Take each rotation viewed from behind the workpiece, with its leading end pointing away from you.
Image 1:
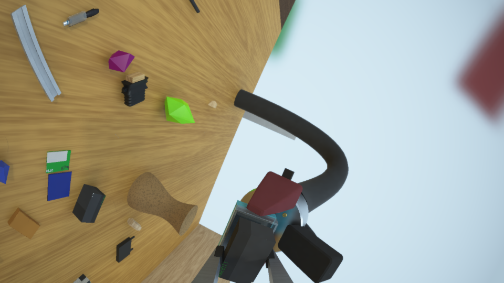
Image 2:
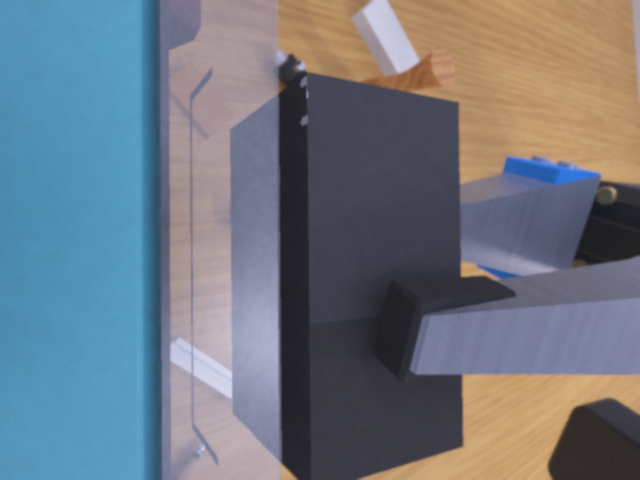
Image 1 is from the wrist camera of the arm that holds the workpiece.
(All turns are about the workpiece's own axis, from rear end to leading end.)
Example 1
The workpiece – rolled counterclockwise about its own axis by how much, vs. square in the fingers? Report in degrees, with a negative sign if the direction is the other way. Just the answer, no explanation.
-20
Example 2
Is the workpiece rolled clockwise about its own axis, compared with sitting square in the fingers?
Yes
